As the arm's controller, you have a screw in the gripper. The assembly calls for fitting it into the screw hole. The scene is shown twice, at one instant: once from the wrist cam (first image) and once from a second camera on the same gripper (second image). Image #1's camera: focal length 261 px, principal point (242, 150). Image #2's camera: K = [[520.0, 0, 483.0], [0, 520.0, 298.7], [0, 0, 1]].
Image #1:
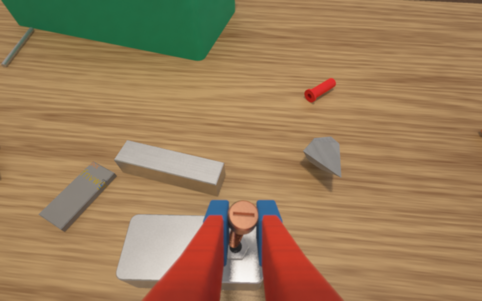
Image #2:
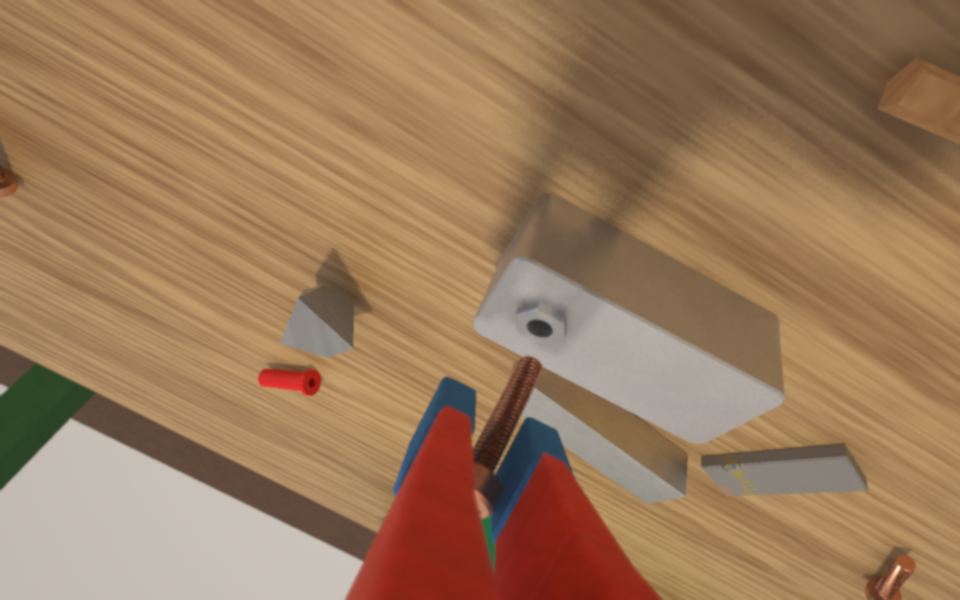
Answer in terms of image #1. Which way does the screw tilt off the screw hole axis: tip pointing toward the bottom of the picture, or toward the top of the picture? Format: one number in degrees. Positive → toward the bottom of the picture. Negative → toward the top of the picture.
-1

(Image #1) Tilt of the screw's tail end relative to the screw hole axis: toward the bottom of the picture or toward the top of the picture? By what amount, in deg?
1° down
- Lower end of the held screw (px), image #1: (233, 241)
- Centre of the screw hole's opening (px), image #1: (235, 246)
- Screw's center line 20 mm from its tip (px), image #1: (238, 228)
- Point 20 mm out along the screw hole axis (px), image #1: (234, 234)
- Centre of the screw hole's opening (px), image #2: (539, 328)
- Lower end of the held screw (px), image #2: (531, 364)
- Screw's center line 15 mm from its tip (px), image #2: (506, 415)
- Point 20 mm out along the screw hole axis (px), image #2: (517, 396)
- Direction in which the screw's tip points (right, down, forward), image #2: [0.41, -0.62, 0.66]
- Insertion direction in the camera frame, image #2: [0.31, -0.70, 0.65]
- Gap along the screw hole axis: 11.2 mm
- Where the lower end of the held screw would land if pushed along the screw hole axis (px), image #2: (542, 328)
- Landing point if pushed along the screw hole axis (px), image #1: (234, 247)

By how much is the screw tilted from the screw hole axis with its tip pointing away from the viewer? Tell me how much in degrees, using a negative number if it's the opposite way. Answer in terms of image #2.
3

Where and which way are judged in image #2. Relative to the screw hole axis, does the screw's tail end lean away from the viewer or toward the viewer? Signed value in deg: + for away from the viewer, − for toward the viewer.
-3

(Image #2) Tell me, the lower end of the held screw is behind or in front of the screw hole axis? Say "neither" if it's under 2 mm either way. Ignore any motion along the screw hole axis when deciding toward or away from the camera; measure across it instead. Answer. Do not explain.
neither
